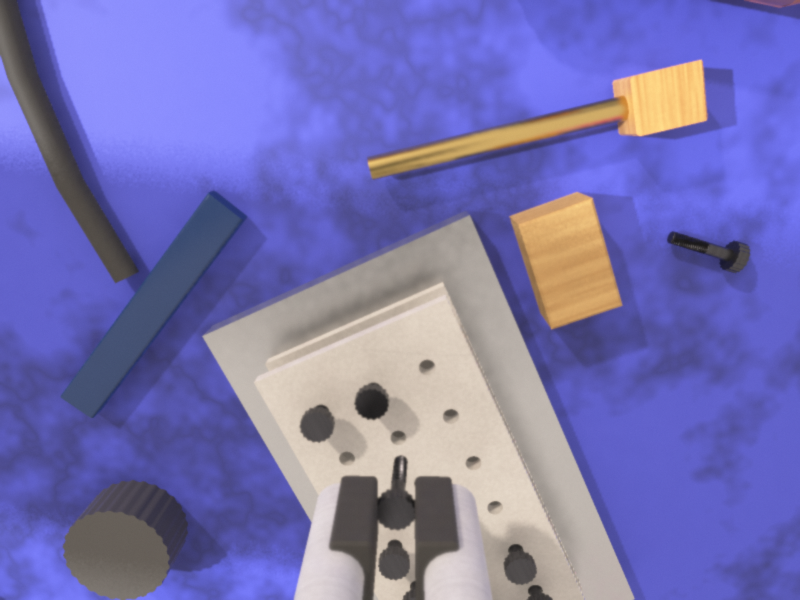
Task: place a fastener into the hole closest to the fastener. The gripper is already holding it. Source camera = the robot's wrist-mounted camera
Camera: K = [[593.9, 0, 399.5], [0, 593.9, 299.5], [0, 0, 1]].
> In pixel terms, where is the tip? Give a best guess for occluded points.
(400, 461)

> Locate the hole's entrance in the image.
(398, 437)

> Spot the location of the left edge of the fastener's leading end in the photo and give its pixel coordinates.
(393, 460)

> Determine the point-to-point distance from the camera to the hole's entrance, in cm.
13.6 cm

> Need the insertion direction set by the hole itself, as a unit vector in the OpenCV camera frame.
[0.02, -0.28, 0.96]

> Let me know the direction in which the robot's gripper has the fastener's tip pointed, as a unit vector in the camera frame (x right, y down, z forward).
[0.06, -0.28, 0.96]

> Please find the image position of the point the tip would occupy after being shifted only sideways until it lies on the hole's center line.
(397, 460)

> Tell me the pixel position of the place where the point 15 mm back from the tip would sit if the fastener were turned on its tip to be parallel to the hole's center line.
(399, 505)

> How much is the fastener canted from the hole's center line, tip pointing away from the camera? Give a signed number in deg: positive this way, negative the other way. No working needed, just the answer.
0
